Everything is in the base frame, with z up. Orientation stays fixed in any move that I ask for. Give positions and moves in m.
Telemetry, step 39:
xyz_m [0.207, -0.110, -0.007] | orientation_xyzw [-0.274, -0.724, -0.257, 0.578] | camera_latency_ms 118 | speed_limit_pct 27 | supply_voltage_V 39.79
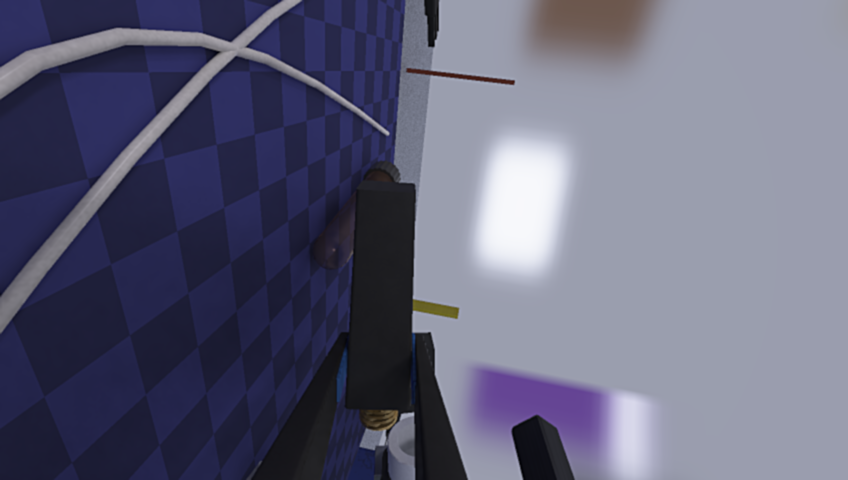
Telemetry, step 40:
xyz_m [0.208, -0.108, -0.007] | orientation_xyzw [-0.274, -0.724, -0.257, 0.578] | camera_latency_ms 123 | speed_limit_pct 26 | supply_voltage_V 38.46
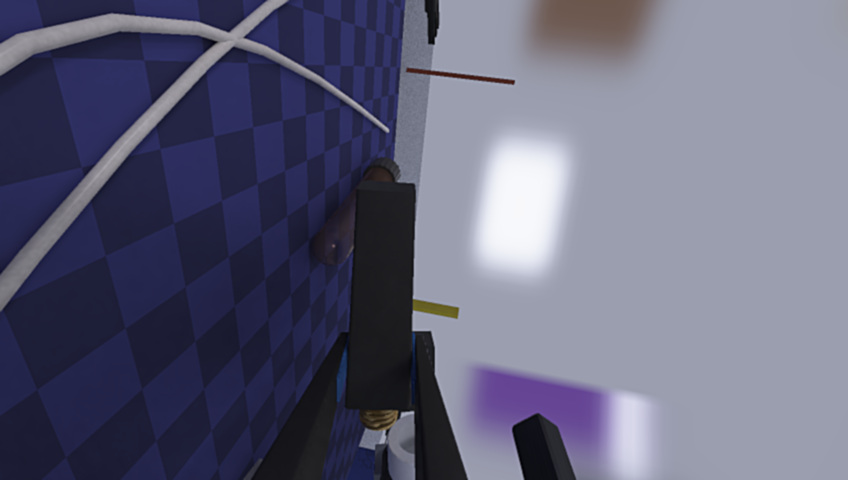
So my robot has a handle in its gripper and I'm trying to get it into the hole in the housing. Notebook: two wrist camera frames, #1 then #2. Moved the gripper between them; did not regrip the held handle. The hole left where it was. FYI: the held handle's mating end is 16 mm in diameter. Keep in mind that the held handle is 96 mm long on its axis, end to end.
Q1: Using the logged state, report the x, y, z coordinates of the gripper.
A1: [0.208, -0.108, -0.007]

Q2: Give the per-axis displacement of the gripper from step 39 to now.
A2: [0.001, 0.002, 0.000]

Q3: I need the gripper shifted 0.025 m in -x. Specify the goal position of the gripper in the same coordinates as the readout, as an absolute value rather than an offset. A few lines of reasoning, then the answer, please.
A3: Now at [0.208, -0.108, -0.007]
Move by [-0.025, 0.000, 0.000]
x: 0.208 - 0.025 = 0.183
y: -0.108 + 0.000 = -0.108
z: -0.007 + 0.000 = -0.007
=> [0.183, -0.108, -0.007]
